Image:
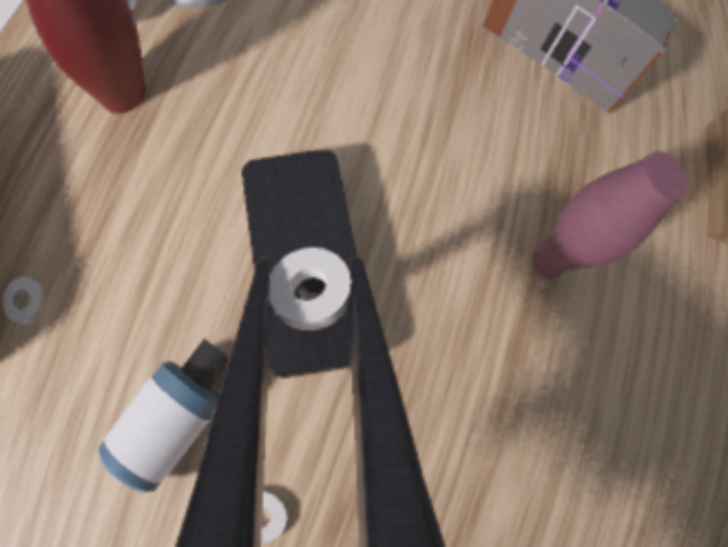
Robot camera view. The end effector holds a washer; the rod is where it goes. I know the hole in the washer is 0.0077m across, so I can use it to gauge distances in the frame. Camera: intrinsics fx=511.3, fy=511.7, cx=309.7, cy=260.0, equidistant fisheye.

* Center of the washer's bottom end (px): x=311, y=293
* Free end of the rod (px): x=313, y=277
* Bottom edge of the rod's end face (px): x=313, y=289

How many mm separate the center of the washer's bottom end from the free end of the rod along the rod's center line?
Can't tell exactly from nearly end-on: about 6 to 18 mm. A side view would help.
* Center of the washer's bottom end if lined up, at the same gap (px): x=314, y=266
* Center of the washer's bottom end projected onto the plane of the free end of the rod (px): x=311, y=302

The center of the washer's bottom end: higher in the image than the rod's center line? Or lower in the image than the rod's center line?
Lower

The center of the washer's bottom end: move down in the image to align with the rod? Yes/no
No

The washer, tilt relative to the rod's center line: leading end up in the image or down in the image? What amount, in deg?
Hard to tell from this view: somewhere between 6.0° up and 22.0° down. I'd look again from closer, or from another side.

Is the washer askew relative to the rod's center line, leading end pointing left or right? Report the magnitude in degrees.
Unclear from this view: probably between 0.0° and 28.0° right. I'd look again from closer, or from another side.
